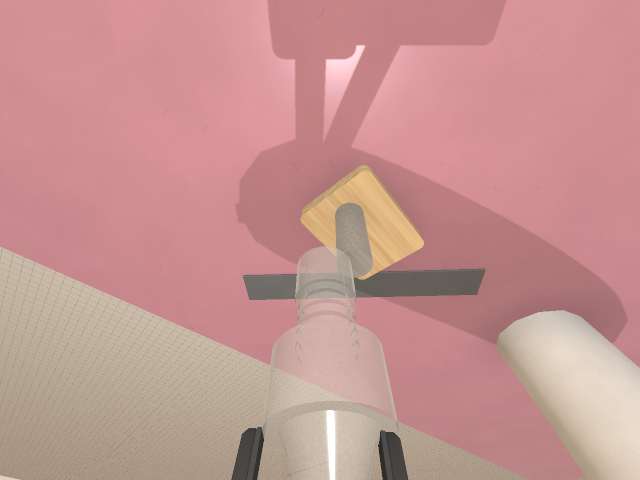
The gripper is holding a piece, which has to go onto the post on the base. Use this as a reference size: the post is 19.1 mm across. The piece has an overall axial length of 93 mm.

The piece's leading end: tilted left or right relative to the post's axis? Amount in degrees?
left, 2°
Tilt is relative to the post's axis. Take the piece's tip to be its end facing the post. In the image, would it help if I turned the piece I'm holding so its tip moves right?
Yes
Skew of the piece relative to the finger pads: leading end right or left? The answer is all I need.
left
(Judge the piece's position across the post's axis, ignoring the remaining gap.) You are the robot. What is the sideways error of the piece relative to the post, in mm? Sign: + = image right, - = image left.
-16.0 mm
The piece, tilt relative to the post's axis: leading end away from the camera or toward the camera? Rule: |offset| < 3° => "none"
none
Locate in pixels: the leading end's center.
(324, 267)
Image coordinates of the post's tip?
(354, 264)
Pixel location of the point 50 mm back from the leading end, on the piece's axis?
(327, 352)
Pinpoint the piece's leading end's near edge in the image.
(322, 246)
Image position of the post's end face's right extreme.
(373, 263)
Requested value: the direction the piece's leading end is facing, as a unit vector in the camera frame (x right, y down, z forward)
[-0.01, -0.58, 0.81]
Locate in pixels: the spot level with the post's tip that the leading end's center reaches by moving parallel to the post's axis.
(324, 264)
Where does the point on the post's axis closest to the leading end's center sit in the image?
(355, 267)
